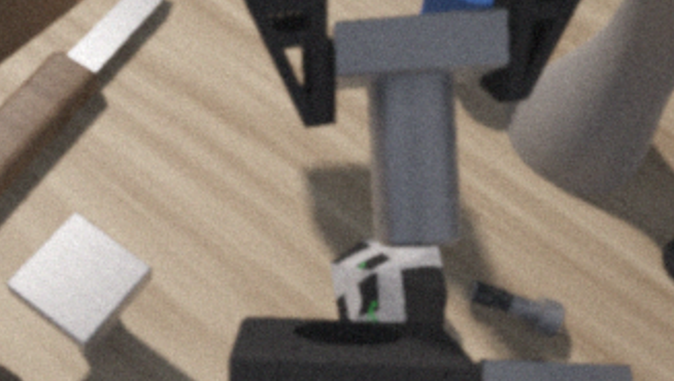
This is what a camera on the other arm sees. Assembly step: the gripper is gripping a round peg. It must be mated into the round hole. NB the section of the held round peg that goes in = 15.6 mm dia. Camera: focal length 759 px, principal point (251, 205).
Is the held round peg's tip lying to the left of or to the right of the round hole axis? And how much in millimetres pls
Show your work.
Tip at (418, 243), round hole at (346, 333)
Gap along the axis ≈ 16.3 mm
Pushed straight in, it lands at (414, 332)
Its miss has a component of 67.5 px right
Scale that way ≈ 5.63 px/mm
Offset = 67.5 / 5.63 = 12.0 mm
Final answer: right, 12.0 mm
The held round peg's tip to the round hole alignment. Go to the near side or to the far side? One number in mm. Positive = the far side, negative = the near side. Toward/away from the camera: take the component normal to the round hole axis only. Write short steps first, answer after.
Tip at (418, 243), round hole at (346, 333)
Gap along the axis ≈ 16.3 mm
Pushed straight in, it lands at (414, 332)
Its miss has a component of 5.5 px to the far side
Scale that way ≈ 1.17 px/mm
Offset = 5.5 / 1.17 = 4.7 mm
Final answer: -4.7
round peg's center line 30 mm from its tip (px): (409, 76)
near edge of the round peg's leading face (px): (419, 248)
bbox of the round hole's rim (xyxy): [293, 322, 402, 346]
